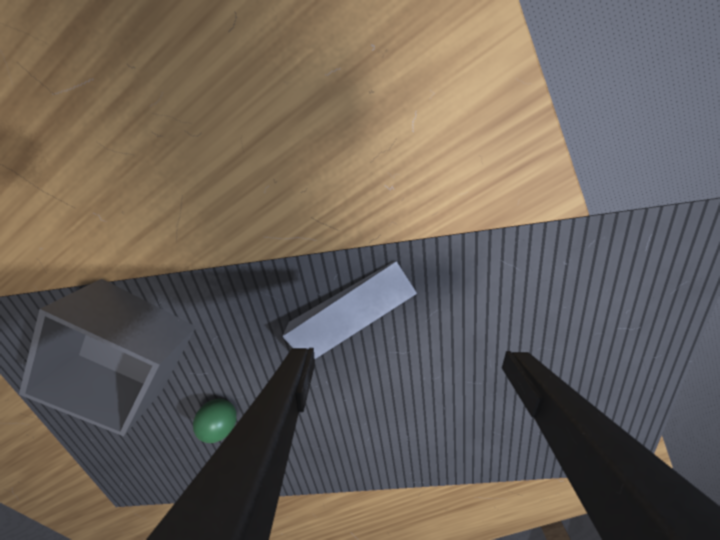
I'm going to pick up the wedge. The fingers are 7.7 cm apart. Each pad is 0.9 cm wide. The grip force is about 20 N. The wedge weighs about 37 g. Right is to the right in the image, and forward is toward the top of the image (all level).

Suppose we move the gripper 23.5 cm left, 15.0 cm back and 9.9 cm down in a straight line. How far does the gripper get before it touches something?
About 18.8 cm
